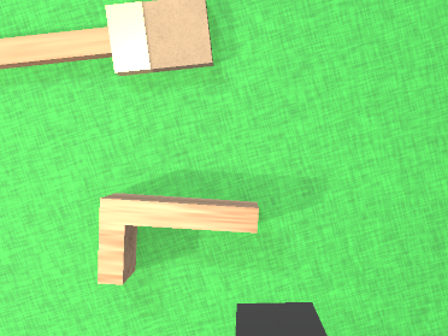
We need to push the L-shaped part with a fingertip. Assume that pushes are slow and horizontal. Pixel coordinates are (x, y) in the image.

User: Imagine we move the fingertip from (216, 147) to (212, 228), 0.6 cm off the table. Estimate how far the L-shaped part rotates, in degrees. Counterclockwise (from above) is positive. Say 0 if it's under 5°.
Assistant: -25
